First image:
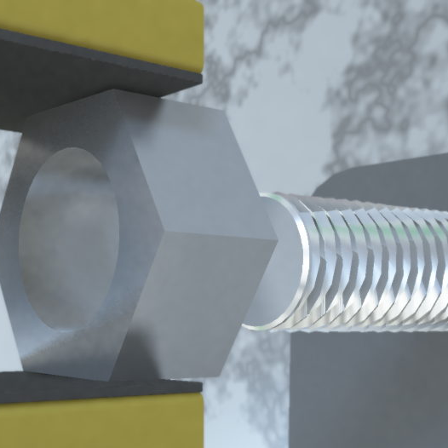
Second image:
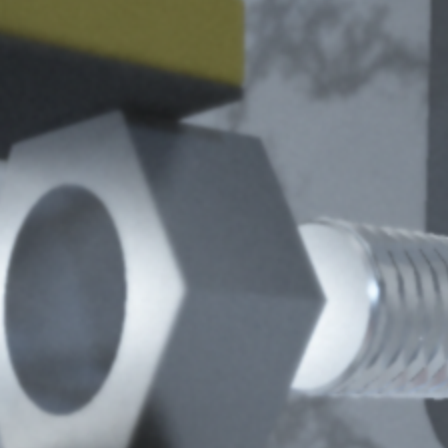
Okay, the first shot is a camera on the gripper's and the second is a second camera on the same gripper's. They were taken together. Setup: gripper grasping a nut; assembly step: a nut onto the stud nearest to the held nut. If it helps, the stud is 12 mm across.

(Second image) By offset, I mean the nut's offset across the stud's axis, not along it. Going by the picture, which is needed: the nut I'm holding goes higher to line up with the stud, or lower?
higher
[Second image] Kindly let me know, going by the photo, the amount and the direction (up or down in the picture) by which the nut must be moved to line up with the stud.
Up, 0.7 mm
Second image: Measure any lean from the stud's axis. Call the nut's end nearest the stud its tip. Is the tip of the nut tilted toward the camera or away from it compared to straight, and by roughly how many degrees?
Toward the camera, 2°
